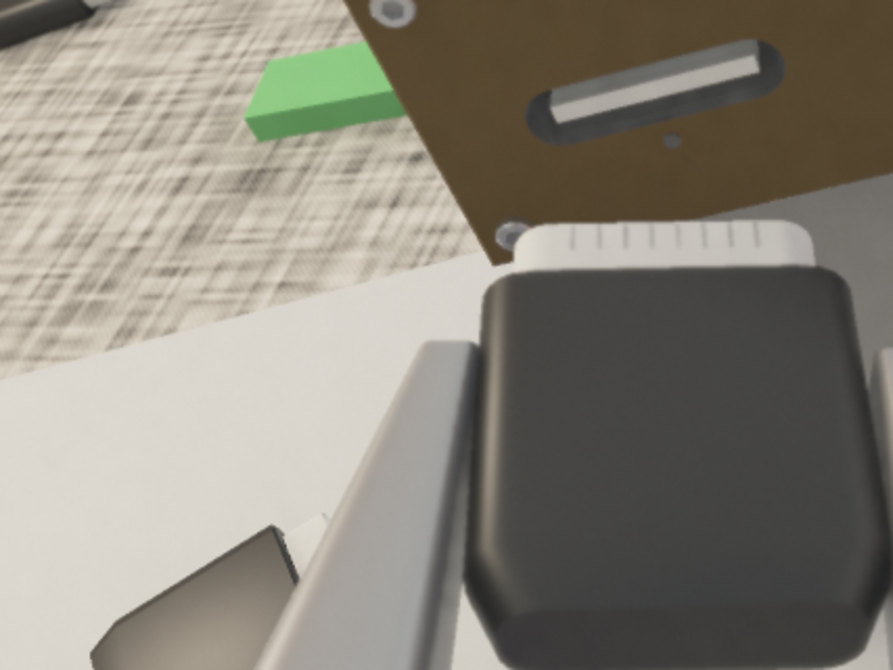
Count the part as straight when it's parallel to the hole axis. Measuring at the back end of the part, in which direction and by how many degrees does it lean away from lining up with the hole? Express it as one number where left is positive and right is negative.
-2°

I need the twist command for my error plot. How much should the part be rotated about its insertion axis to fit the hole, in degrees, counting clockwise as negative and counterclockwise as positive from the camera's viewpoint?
18°

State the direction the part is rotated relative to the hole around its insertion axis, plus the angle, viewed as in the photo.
clockwise, 18°

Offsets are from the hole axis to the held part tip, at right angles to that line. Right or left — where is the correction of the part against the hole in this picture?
Left

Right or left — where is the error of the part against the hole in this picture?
Right

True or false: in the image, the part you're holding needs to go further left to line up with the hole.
True
